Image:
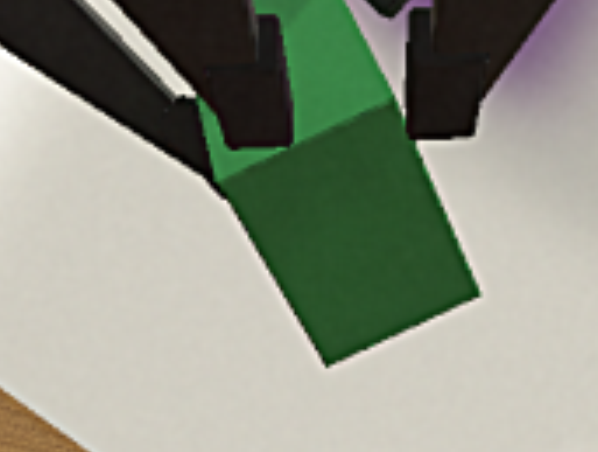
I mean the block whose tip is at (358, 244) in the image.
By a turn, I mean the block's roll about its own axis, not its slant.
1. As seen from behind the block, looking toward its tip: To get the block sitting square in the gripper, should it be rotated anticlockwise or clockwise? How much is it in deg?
clockwise, 25°
